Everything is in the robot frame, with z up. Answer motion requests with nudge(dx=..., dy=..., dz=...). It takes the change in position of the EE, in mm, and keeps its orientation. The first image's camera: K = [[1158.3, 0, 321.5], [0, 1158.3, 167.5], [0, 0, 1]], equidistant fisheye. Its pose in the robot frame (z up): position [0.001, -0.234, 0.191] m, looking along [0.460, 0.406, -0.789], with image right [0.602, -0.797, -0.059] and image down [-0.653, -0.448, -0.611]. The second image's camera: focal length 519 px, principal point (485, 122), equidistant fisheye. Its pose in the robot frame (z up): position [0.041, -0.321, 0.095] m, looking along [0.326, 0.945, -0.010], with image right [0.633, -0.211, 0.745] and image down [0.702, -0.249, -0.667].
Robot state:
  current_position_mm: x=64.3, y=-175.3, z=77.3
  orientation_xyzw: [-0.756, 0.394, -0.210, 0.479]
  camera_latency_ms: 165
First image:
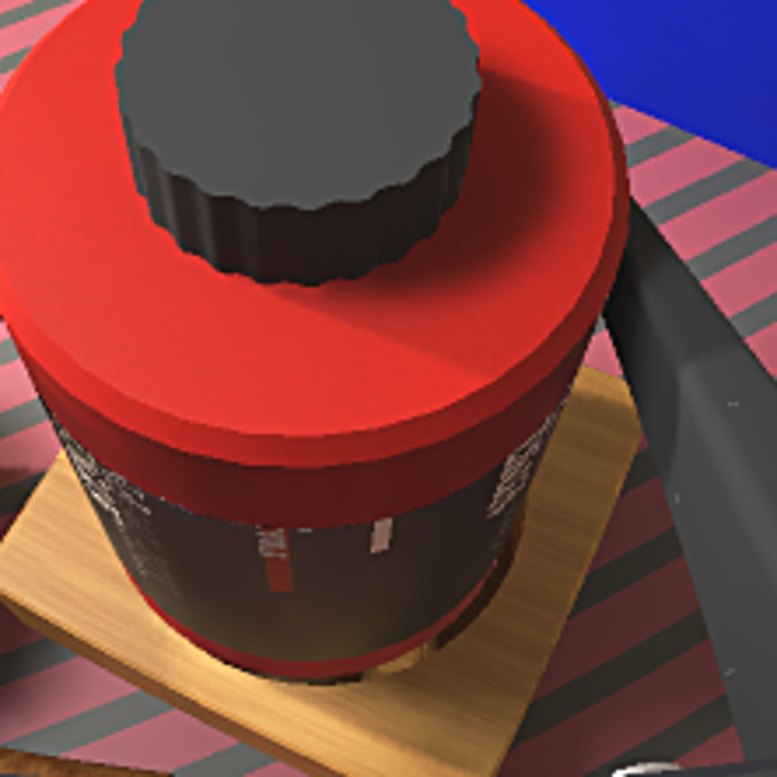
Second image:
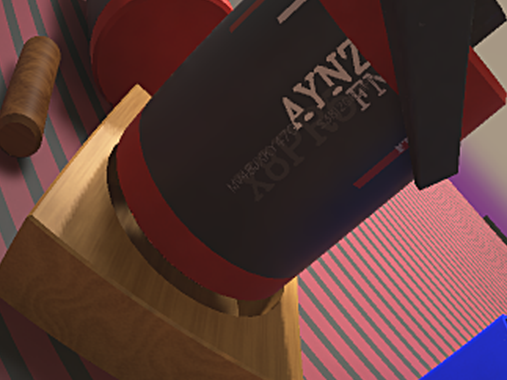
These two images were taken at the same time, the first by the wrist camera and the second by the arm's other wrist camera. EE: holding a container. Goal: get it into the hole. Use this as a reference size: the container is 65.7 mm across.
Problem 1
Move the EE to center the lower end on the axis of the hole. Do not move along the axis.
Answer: nudge(dx=1.8, dy=-1.1, dz=0.0)

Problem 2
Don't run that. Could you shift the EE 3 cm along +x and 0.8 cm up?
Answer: nudge(dx=30.0, dy=0.0, dz=8.0)
